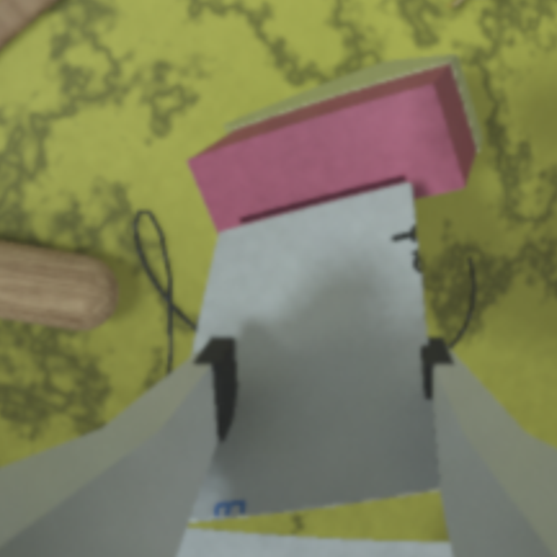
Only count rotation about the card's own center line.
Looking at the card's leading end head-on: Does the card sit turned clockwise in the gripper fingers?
Yes

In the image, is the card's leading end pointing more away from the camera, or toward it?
Away
